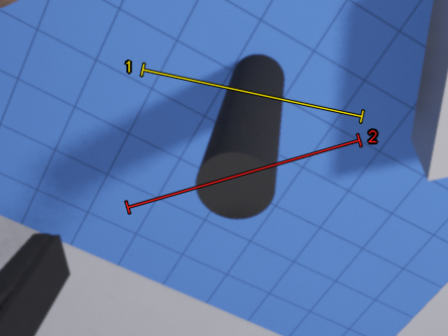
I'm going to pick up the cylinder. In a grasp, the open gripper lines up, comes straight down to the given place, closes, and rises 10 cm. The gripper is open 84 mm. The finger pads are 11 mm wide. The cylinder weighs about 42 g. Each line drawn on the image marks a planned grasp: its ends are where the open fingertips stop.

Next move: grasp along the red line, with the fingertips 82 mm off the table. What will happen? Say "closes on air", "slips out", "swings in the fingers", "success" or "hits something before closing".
success
